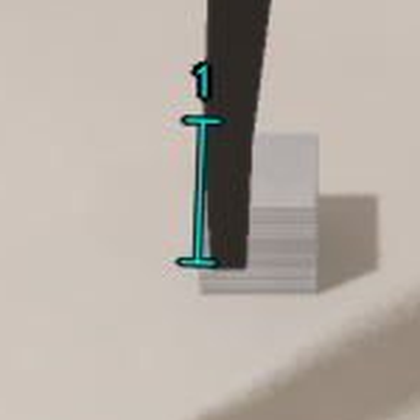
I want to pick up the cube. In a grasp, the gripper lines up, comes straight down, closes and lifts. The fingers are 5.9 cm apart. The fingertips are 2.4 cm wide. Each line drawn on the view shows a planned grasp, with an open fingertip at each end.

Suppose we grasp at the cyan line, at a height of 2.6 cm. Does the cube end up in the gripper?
Yes.
